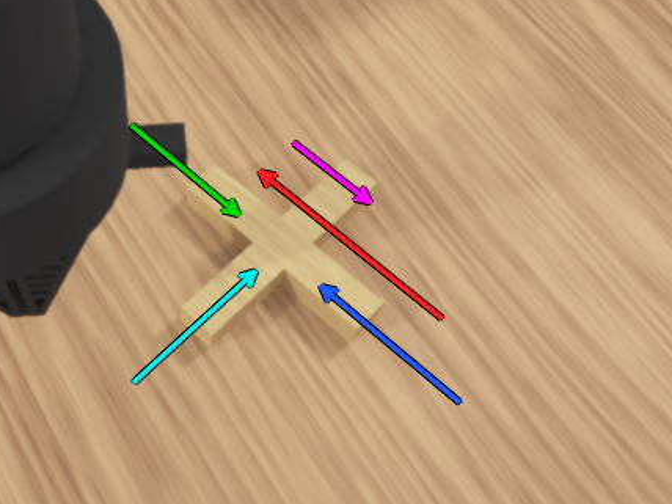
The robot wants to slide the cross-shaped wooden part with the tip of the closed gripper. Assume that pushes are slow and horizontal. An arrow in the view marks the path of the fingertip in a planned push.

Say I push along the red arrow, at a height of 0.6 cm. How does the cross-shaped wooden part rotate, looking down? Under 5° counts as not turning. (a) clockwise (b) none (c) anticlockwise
c
